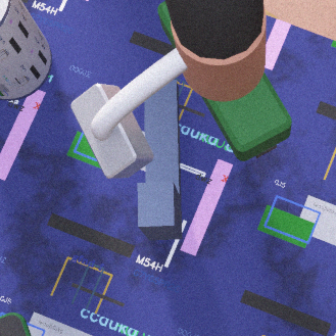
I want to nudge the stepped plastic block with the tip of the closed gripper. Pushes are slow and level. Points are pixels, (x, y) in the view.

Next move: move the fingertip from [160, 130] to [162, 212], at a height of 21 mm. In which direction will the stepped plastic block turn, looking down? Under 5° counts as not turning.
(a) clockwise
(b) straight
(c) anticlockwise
b
